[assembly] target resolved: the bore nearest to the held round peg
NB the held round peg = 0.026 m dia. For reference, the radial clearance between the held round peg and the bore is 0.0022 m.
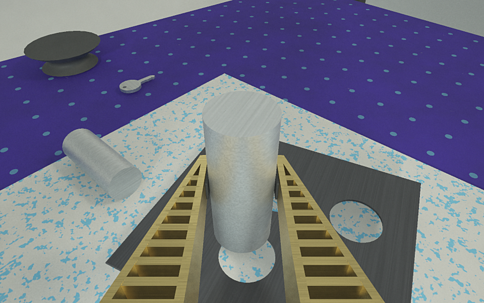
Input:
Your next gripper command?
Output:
Shift the held round peg 2.5 mm right and 3.8 mm to the far side. Then slide it straight in.
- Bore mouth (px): (246, 254)
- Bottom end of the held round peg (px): (242, 227)
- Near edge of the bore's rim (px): (246, 282)
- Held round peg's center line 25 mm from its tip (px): (242, 191)
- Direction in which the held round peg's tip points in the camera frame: [0.00, 0.74, 0.67]
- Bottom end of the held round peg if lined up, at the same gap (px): (247, 220)
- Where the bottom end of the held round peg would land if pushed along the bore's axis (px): (242, 261)
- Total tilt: 0°
